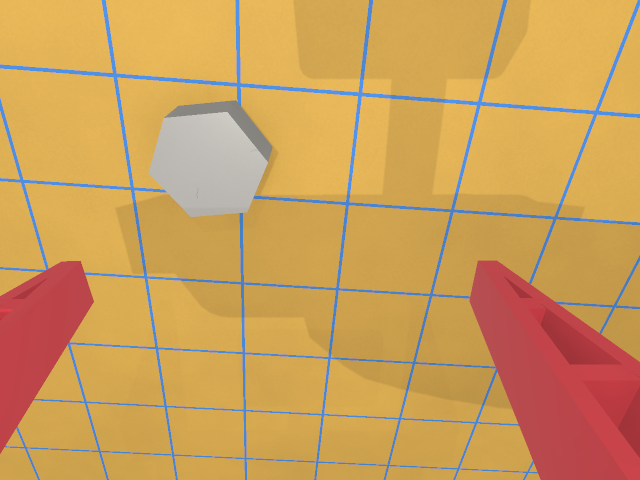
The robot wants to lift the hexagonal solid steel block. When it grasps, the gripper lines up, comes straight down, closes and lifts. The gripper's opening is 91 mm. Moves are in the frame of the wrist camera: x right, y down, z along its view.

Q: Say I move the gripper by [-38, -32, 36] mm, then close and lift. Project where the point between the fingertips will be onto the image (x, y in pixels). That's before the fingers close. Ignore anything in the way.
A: [171, 169]

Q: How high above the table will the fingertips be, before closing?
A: 8 mm

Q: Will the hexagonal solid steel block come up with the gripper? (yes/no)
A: yes

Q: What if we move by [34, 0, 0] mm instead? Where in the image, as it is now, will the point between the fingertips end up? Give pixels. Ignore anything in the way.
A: [423, 281]

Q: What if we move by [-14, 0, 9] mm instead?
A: [226, 278]
